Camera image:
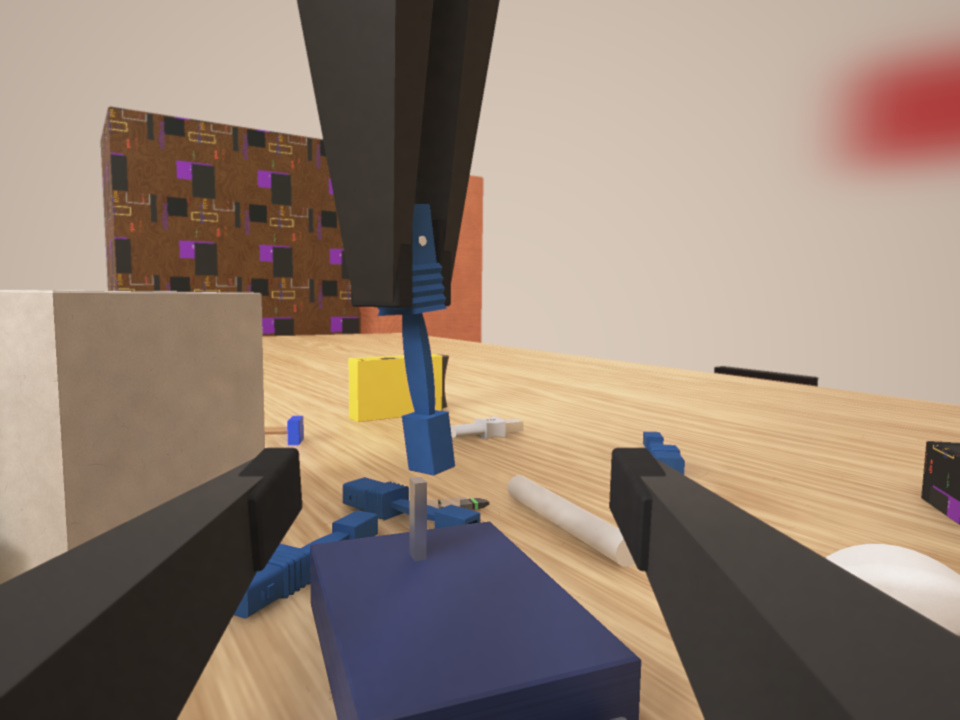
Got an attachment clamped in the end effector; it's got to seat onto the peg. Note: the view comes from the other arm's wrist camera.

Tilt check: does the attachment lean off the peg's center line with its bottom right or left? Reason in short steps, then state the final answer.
Bottom at [432, 468]
30 mm back along its center line: [418, 360]
If it were straight, that would be at [432, 358]
The difference has a component of 14.5 px left
At about 3.78 px/mm, that's 14.5 / 3.78 = 3.8 mm
Its top leans asin(3.8 / 30) = 7° that way, so its bottom points right
Answer: right

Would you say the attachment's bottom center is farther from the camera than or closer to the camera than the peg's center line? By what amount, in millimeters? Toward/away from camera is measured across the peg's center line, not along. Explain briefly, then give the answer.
Bottom at [432, 468], peg at [418, 480]
Gap along the axis ≈ 6.2 mm
Pushed straight on, it lands at [431, 490]
Its miss has a component of 11.0 px closer to the camera
Scale that way ≈ 1.09 px/mm
Offset = 11.0 / 1.09 = 10.1 mm
Answer: closer, 10.1 mm

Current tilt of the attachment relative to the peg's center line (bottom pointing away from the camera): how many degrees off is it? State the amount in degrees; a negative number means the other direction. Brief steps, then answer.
If it were straight, the attachment would be seen about 74° from end-on
It's seen about 72° from end-on
Its top leans 74 - 72 = 2° closer to the camera, so its bottom points farther from the camera
Answer: 2

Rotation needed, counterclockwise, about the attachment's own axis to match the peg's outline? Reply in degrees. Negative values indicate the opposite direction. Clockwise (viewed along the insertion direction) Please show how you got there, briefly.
Across its bottom, its midline runs from [420, 473] to [443, 464]
Matched to the peg, that would run from [417, 472] to [446, 465]
So it's rolled about 25° counterclockwise
Answer: -25

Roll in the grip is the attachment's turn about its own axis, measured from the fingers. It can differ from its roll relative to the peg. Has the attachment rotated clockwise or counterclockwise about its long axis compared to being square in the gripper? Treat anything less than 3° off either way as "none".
clockwise
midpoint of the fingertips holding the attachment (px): [404, 306]
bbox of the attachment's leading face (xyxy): [407, 461, 456, 476]
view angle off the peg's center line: 73°
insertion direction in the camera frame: [-0.01, 0.99, 0.11]
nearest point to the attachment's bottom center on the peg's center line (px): [418, 458]
